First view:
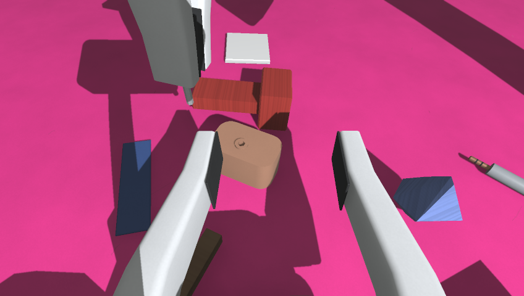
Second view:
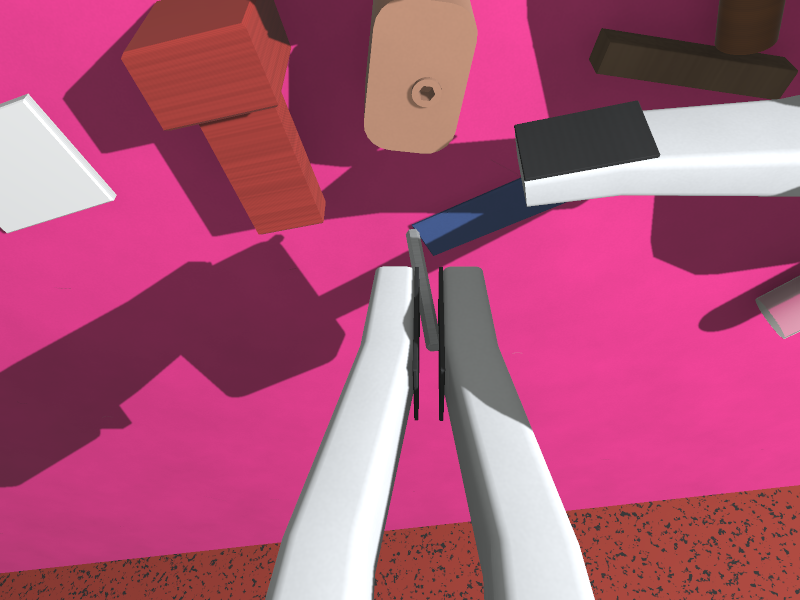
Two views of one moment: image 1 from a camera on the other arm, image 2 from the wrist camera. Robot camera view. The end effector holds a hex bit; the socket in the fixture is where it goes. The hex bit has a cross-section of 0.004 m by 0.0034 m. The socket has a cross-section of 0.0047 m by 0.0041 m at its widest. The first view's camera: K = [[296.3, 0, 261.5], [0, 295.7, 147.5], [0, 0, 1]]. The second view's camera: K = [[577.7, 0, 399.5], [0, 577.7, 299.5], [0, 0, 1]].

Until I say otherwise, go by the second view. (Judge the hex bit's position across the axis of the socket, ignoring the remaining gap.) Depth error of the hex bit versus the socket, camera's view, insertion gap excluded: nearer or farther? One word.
farther
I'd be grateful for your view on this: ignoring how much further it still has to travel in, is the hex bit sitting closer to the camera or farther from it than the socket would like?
farther
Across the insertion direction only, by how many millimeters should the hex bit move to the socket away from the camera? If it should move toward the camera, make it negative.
-32.1 mm
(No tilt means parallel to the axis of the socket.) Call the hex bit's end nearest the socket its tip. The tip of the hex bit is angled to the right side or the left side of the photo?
It is angled to the left side.
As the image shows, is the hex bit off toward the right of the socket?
No
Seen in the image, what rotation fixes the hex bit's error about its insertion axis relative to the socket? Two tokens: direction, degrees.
clockwise 10
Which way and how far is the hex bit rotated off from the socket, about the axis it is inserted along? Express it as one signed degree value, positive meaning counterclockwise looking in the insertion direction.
+10°
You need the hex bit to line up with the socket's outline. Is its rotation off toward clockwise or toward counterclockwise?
It's off toward counterclockwise.
